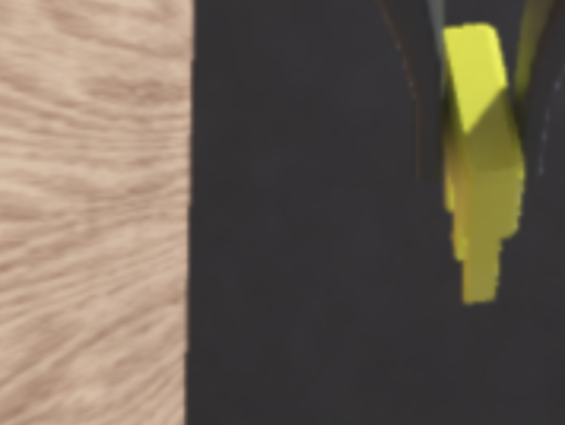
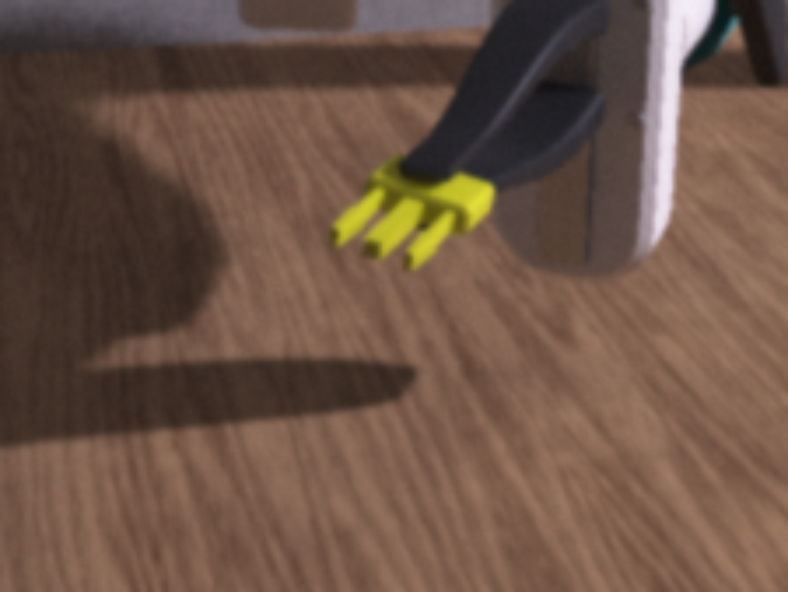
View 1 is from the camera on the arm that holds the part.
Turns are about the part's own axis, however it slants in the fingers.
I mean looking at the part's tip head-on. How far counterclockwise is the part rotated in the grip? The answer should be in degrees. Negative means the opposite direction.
-9
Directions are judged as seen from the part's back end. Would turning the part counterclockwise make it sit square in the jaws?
no
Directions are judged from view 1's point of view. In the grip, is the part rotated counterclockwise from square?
yes
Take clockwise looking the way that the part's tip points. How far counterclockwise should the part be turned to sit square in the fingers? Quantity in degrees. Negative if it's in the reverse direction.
-9
